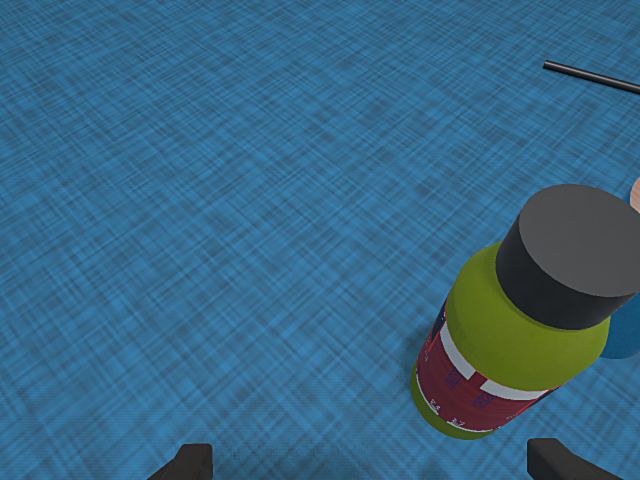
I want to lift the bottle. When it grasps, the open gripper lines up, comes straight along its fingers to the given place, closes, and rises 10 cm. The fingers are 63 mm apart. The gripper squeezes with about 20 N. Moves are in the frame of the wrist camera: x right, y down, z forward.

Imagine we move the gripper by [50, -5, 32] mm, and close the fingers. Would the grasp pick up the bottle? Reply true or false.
false
